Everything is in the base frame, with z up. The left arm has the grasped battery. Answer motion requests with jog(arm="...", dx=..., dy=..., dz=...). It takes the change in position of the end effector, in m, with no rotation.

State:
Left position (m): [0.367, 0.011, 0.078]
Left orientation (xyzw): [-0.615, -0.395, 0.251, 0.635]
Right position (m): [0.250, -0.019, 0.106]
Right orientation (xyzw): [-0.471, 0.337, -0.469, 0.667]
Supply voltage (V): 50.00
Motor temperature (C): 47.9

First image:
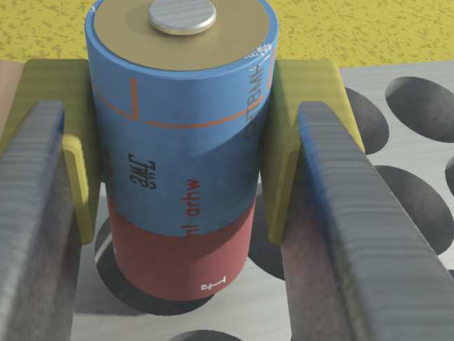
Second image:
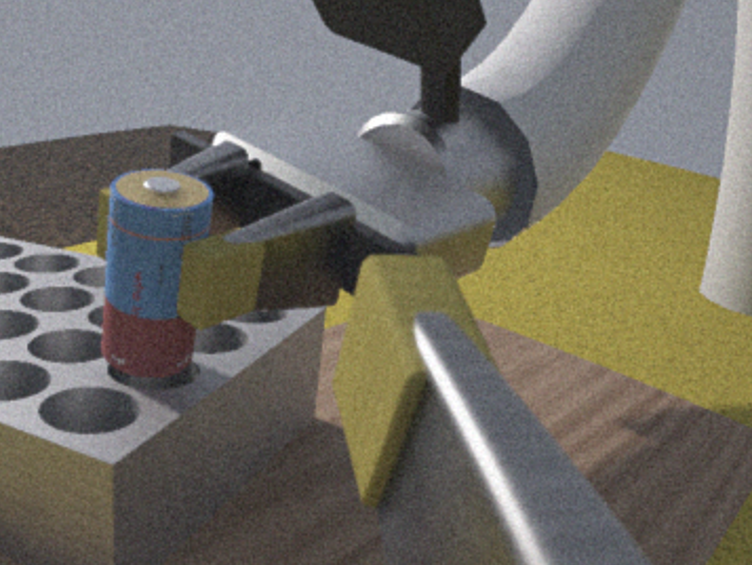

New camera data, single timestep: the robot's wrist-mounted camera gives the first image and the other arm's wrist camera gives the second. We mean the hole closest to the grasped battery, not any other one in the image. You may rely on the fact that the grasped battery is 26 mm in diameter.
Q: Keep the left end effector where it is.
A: jog(arm="left", dx=0.000, dy=0.000, dz=0.000)

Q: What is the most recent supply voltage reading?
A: 50.00 V
